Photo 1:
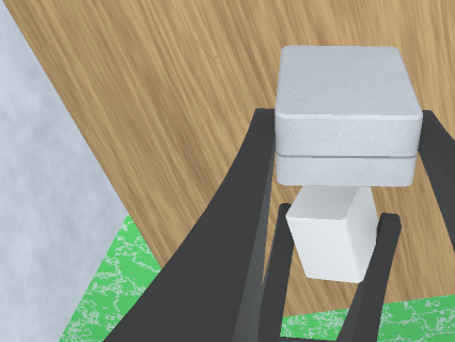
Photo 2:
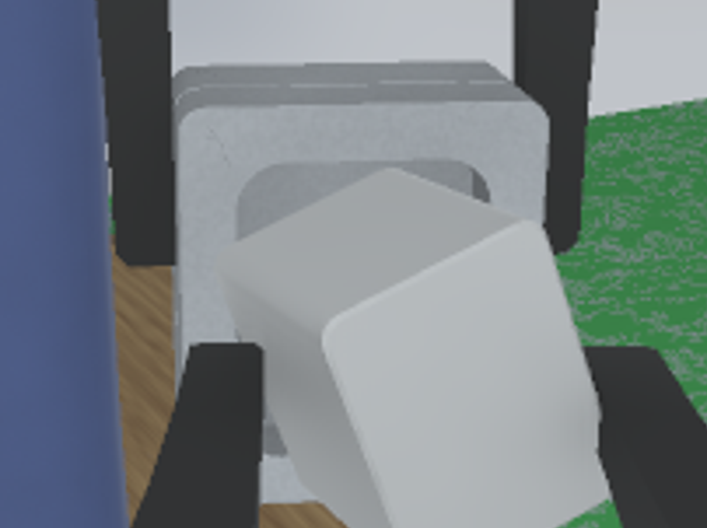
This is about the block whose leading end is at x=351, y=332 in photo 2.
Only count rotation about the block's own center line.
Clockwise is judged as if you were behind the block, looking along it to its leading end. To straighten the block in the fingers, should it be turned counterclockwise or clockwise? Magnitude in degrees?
Clockwise, 22°

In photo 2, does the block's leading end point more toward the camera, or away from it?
Away
